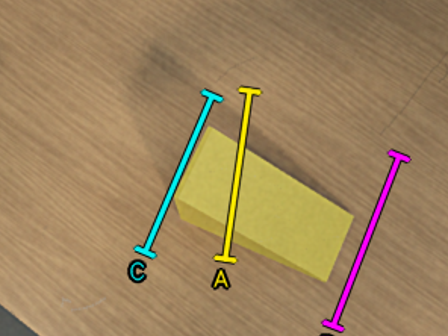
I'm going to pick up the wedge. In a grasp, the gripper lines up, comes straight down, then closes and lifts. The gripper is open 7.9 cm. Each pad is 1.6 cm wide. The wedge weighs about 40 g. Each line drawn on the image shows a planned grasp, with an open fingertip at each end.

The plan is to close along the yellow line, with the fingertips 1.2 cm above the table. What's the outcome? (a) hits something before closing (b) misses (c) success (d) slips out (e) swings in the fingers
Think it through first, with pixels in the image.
Open fingertips: (225, 258) and (249, 90)
Way in: clear.
The fingers overlap it by 2.1 cm from their tips.
Width at the pads: 3.6 cm
Once gripped, the pads press on it about 15° from head-on.
Weight: about 40 g
Center of mass: (247, 202), 0.7 cm horizontally from the middle of where it's gripped
The pads can hold that.
Answer: c
